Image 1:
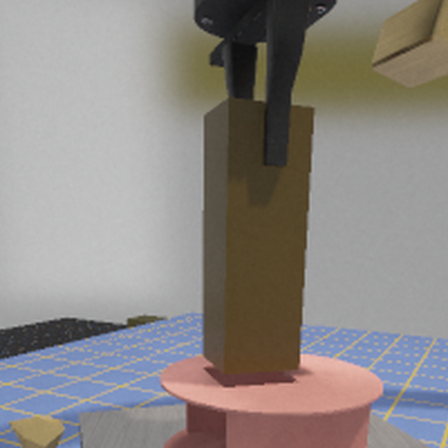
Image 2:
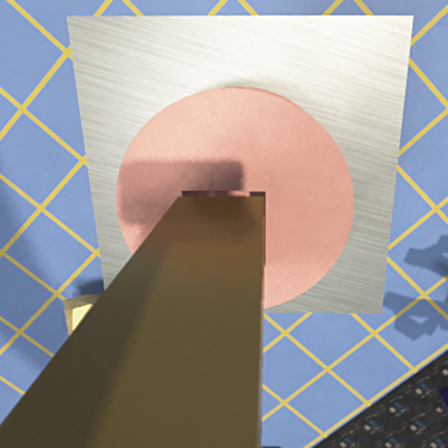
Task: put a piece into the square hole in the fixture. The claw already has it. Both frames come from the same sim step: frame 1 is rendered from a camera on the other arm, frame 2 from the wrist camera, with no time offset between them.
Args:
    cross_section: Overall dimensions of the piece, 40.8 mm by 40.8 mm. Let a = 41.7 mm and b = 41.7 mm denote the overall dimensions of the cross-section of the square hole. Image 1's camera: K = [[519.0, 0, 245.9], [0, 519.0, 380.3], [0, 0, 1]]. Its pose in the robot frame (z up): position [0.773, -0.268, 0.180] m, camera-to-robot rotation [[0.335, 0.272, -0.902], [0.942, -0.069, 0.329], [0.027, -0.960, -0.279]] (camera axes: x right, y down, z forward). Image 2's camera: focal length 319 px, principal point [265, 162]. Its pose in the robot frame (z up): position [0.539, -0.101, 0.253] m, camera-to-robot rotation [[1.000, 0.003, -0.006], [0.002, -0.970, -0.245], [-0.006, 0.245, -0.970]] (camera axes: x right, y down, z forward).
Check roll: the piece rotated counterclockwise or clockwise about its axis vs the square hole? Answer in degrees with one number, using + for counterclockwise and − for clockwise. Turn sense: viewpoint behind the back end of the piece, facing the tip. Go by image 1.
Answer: 0.0
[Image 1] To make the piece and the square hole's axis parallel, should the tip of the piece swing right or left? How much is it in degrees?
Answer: Right, 0.1°
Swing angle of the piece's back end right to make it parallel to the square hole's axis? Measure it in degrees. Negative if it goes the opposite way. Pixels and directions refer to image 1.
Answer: -0.1
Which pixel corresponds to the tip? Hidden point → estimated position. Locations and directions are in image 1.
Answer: [248, 362]
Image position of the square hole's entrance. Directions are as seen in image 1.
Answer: [248, 374]
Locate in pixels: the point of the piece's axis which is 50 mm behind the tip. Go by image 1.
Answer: [251, 268]
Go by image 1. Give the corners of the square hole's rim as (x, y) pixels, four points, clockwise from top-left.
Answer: [201, 367], [269, 362], [299, 382], [223, 387]
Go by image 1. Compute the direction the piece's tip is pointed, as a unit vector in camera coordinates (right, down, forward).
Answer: [-0.03, 0.96, 0.28]
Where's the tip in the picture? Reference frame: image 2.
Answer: [222, 236]
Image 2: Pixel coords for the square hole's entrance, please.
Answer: [224, 229]
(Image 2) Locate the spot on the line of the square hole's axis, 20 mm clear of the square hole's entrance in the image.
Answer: [218, 249]
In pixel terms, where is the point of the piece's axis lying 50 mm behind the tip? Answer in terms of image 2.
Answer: [202, 305]
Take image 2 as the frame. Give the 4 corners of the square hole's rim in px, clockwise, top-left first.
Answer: [181, 190], [265, 191], [265, 266], [186, 265]
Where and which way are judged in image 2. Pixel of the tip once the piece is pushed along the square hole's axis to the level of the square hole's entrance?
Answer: [224, 229]
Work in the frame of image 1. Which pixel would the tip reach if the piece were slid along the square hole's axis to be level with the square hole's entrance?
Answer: [248, 374]
